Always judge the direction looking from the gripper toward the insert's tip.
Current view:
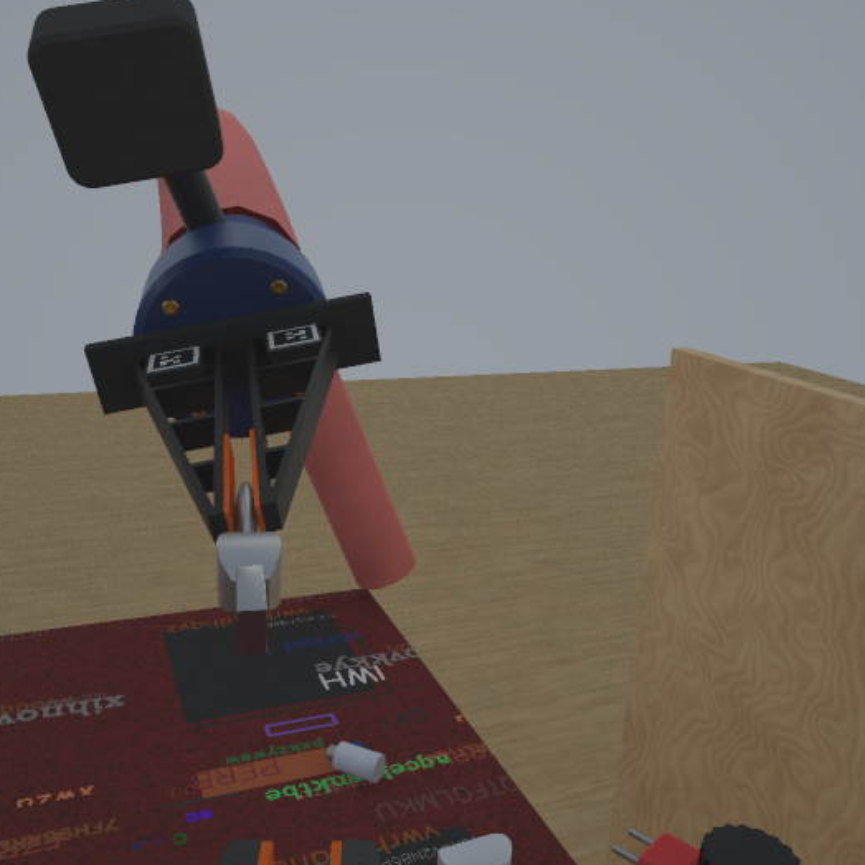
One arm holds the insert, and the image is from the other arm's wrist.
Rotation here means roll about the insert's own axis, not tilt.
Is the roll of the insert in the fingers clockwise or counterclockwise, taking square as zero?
Counterclockwise
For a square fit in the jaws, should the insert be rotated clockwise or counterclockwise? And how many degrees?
12° clockwise
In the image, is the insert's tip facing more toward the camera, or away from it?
Toward
